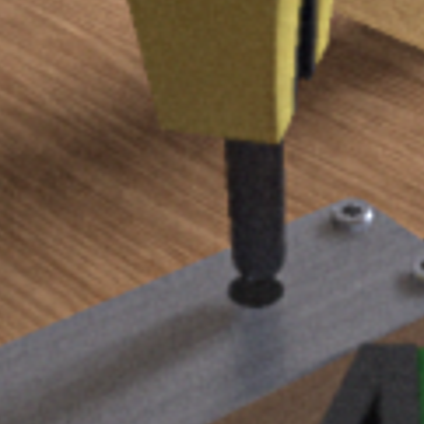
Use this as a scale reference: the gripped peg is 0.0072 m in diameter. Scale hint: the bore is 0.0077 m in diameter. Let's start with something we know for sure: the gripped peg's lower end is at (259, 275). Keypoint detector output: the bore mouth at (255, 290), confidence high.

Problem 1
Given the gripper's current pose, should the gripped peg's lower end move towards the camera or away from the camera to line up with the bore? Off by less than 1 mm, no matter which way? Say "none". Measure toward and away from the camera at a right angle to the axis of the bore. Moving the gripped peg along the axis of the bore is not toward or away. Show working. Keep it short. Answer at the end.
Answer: Tip at (259, 275), bore at (255, 290)
Gap along the axis ≈ 2.6 mm
Pushed straight in, it lands at (259, 291)
Its miss has a component of 1.6 px towards the camera
Scale that way ≈ 4.56 px/mm
Offset = 1.6 / 4.56 = 0.4 mm
So: none
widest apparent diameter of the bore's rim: 58 px
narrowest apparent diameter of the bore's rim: 35 px
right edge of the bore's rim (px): (284, 290)
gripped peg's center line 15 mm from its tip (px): (255, 175)
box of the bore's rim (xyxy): [226, 273, 284, 308]
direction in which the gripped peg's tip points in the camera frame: [0.03, 0.69, 0.72]
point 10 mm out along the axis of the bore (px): (254, 226)
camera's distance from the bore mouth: 15.7 cm
